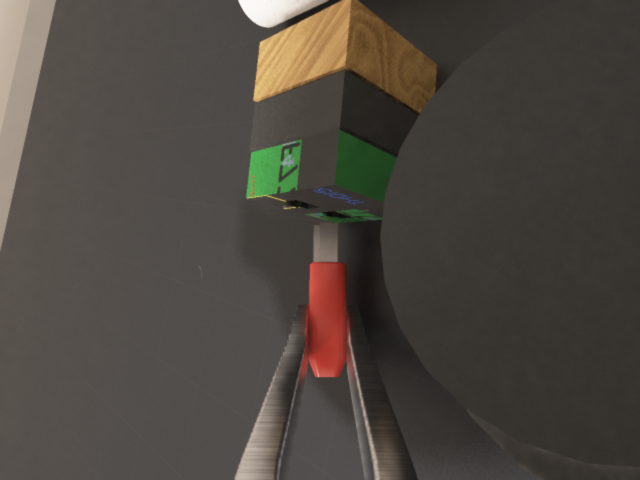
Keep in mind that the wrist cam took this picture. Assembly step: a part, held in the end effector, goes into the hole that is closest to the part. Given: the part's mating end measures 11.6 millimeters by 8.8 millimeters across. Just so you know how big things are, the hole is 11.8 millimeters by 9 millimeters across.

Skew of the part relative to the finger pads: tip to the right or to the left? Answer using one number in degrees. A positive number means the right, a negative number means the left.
0
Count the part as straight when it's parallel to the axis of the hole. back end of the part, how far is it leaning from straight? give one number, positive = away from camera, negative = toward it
-4°
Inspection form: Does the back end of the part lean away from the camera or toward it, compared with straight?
The back end leans 4° toward the camera.
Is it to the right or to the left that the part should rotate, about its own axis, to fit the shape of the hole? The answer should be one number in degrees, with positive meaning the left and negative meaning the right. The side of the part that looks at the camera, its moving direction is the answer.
43
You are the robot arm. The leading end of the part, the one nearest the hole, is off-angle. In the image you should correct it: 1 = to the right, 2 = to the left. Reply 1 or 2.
1
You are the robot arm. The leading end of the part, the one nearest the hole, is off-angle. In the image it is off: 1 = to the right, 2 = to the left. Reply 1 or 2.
2
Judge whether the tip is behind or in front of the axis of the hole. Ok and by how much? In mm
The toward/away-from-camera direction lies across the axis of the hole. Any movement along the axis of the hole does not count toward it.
behind, 5.1 mm
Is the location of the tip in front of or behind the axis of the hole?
behind
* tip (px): [328, 225]
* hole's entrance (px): [337, 215]
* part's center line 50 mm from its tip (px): [327, 361]
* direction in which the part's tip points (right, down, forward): [0.01, -0.98, 0.21]
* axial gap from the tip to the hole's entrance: 3.5 mm
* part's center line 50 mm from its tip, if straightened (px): [316, 360]
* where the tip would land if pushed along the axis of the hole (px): [329, 216]
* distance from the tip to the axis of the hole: 6.0 mm
